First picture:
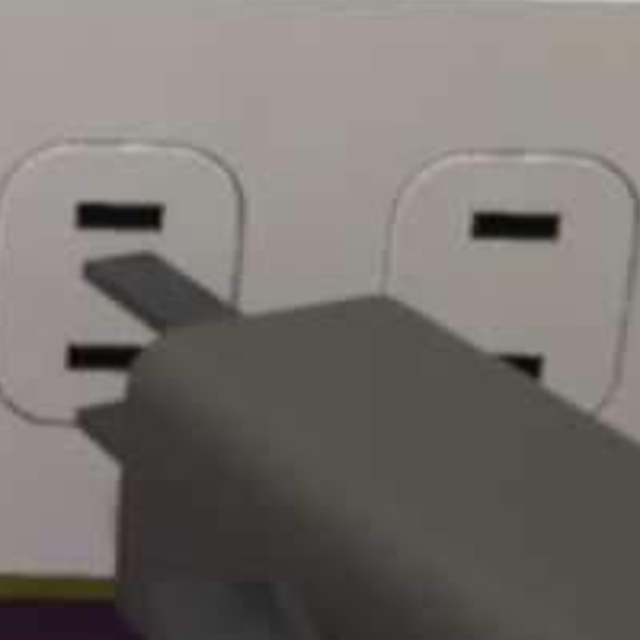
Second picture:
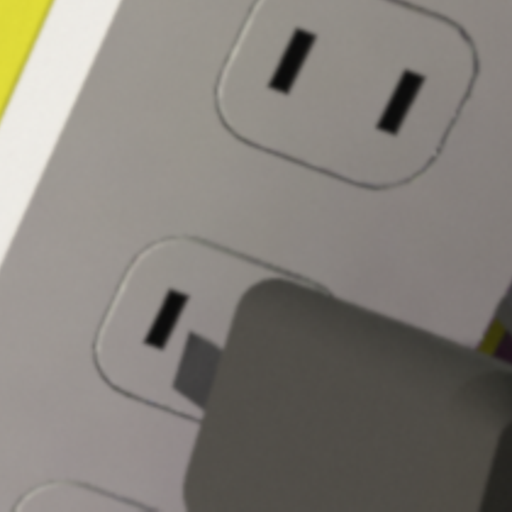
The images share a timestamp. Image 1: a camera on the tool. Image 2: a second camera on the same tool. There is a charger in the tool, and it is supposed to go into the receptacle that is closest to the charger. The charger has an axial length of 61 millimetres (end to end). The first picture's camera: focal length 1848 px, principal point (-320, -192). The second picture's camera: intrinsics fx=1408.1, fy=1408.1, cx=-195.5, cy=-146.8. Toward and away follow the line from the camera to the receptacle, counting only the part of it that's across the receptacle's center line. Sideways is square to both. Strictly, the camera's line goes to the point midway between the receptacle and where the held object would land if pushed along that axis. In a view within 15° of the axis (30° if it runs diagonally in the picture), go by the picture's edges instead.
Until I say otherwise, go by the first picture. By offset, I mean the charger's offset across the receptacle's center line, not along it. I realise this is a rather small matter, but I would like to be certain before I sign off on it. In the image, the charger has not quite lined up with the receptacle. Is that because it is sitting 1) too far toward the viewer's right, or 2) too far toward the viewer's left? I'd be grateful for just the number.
2
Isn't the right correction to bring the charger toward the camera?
Yes
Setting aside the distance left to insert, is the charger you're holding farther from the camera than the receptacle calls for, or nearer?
Farther
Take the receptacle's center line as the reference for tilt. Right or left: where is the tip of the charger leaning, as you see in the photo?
left
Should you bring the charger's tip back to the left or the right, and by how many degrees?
The right, 19°
